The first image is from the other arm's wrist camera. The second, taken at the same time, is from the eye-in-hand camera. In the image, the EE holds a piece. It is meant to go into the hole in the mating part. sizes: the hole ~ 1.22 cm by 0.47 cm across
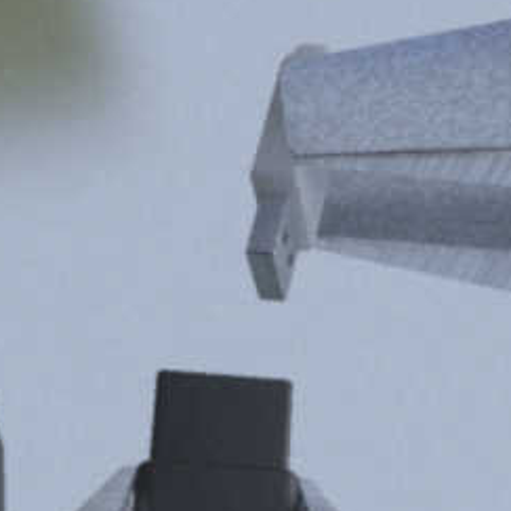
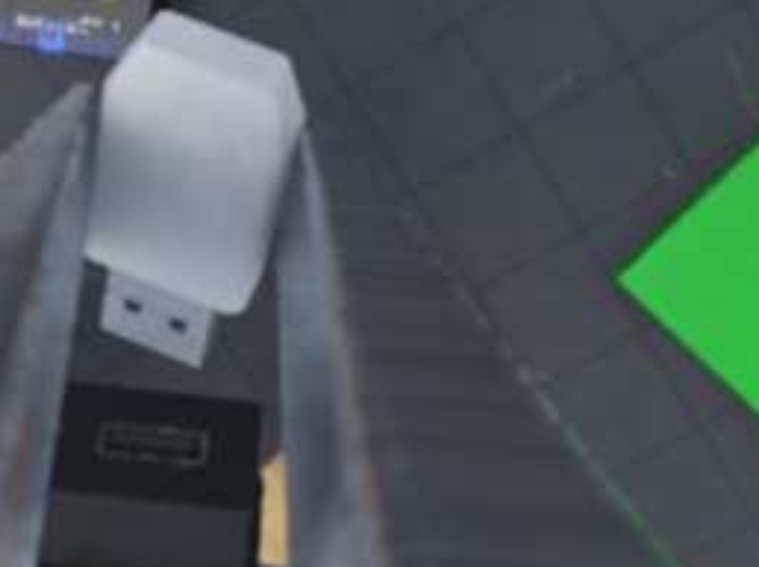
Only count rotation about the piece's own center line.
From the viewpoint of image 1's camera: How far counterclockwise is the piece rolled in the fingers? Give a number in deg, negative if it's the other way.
19
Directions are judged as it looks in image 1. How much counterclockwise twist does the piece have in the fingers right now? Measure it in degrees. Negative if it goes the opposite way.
19
